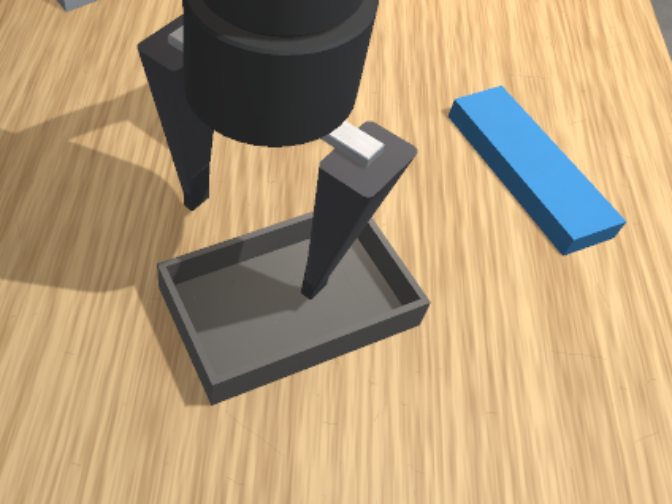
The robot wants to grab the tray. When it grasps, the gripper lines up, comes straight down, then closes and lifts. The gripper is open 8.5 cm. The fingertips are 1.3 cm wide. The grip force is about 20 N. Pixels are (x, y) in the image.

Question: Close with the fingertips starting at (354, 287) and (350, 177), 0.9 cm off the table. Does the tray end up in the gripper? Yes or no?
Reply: Yes
